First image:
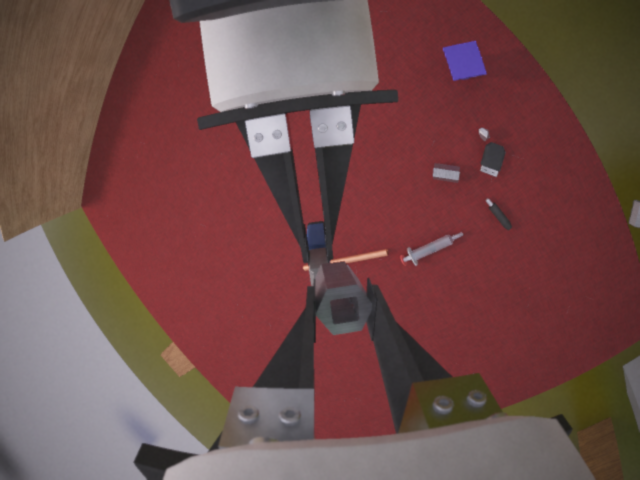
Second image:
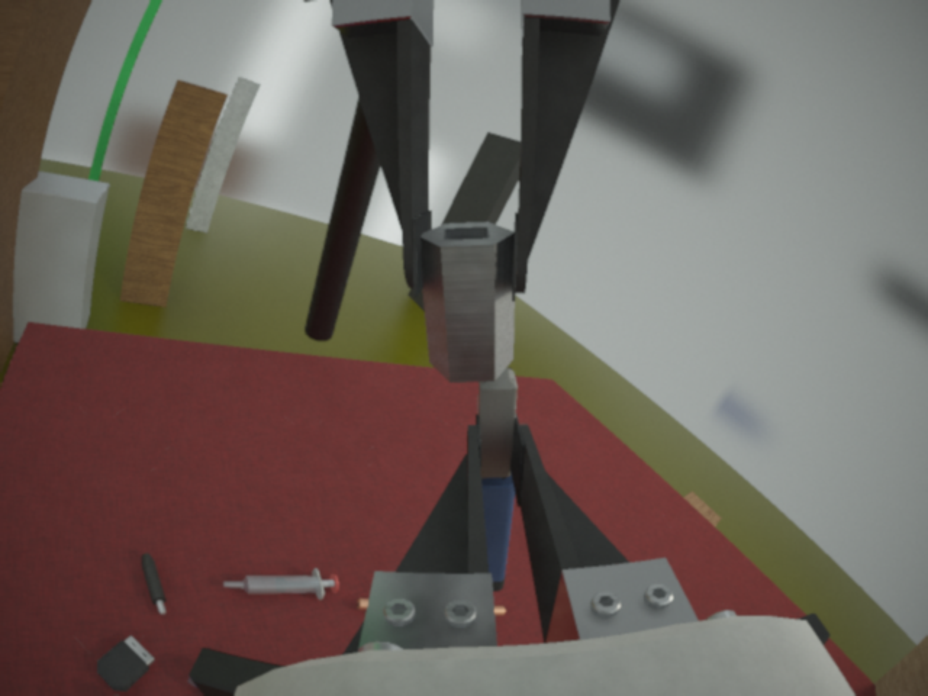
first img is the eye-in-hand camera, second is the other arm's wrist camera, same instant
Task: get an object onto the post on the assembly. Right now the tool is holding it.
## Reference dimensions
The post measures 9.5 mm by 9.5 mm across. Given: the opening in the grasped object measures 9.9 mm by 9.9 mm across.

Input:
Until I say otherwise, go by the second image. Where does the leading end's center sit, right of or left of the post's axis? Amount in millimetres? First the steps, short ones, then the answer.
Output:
Leading end at [471, 361], post at [497, 372]
Gap along the axis ≈ 2.8 mm
Pushed straight on, it lands at [471, 371]
Its miss has a component of 26.6 px left
Scale that way ≈ 3.87 px/mm
Offset = 26.6 / 3.87 = 6.9 mm
Answer: 6.9 mm left
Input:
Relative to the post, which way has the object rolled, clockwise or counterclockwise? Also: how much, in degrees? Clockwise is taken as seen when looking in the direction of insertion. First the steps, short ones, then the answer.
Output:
Across its leading end, its midline runs from [432, 363] to [510, 360]
Matched to the post, that would run from [432, 363] to [510, 360]
So it's rolled about 0°
Answer: 0 degrees
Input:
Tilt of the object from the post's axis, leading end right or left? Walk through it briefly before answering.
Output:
Leading end at [471, 361]
30 mm back along its center line: [467, 248]
If it were straight, that would be at [472, 245]
The difference has a component of 4.9 px left
At about 4.4 px/mm, that's 4.9 / 4.4 = 1.1 mm
Its rear end leans asin(1.1 / 30) = 2° that way, so its leading end points right
Answer: right
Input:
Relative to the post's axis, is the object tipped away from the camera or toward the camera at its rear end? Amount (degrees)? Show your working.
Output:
If it were straight, the object would be seen about 63° from end-on
It's seen about 57° from end-on
Its rear end leans 63 - 57 = 6° toward the camera, so its leading end points away from the camera
Answer: 6 degrees toward
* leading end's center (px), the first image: [335, 281]
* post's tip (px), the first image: [320, 278]
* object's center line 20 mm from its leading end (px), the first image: [340, 296]
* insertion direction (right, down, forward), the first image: [-0.02, -0.30, 0.95]
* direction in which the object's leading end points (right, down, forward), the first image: [-0.05, -0.20, 0.98]
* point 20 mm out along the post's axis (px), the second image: [500, 299]
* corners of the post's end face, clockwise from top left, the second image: [482, 366], [511, 366], [514, 380], [483, 380]
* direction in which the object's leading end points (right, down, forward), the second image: [0.04, 0.85, 0.53]
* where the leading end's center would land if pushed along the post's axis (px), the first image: [334, 278]
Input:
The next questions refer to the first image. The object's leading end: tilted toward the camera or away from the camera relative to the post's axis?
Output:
away
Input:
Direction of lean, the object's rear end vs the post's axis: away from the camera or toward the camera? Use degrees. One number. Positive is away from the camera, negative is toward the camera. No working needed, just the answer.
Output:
-6
